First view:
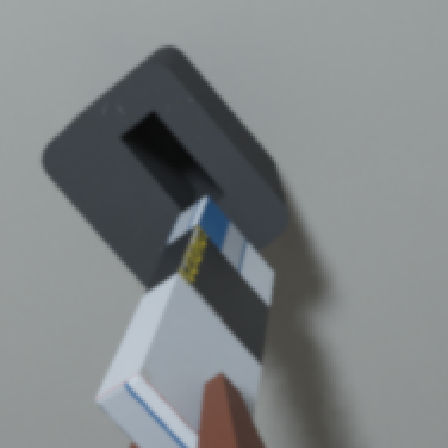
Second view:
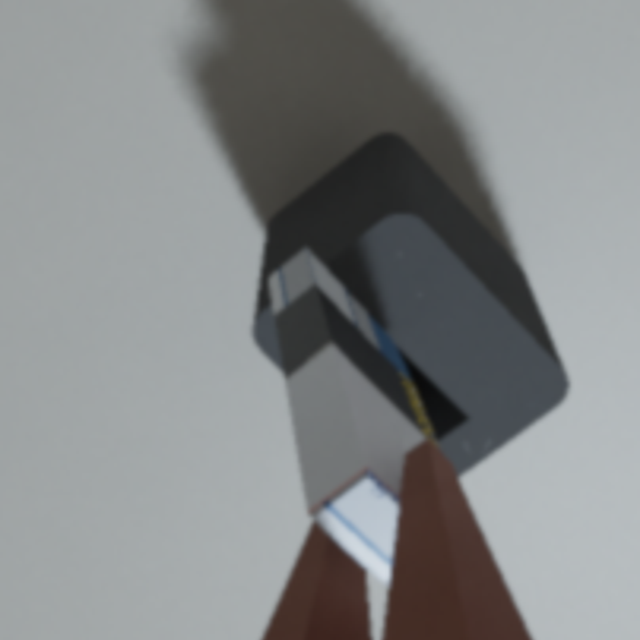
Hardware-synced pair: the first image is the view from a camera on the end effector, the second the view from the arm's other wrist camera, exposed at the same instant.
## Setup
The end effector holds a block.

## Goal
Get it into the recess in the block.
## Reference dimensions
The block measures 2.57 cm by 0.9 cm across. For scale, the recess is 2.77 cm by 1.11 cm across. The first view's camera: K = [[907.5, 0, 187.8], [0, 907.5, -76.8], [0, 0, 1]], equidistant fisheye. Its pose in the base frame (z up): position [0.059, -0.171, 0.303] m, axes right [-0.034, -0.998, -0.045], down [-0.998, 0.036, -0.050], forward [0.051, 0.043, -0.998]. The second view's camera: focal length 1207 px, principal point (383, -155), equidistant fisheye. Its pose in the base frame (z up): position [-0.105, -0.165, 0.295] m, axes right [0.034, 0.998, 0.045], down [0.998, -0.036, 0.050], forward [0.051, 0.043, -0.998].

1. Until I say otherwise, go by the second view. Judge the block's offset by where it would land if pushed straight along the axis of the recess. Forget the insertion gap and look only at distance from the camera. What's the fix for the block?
Move it away from the camera.
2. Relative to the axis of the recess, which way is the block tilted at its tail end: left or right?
right
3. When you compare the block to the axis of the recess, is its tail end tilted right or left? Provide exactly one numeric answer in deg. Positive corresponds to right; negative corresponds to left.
+6
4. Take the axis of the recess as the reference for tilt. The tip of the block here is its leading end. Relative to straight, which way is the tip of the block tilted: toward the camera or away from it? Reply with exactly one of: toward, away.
away
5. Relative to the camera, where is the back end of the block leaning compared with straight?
Toward the camera
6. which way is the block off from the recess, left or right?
left
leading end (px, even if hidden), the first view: (227, 244)
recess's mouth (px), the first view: (172, 166)
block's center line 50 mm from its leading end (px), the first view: (201, 336)
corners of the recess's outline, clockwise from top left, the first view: (118, 137), (153, 109), (226, 194), (191, 222)
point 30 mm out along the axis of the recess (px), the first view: (163, 196)
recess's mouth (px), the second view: (403, 390)
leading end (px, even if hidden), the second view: (332, 310)
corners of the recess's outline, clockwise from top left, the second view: (334, 360), (378, 327), (470, 418), (426, 450)
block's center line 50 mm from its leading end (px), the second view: (366, 424)
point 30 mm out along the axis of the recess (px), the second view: (413, 471)
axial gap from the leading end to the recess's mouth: 2.4 mm
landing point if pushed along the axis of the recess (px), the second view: (332, 304)
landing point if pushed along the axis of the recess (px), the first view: (227, 241)
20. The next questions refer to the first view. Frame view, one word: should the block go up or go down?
up
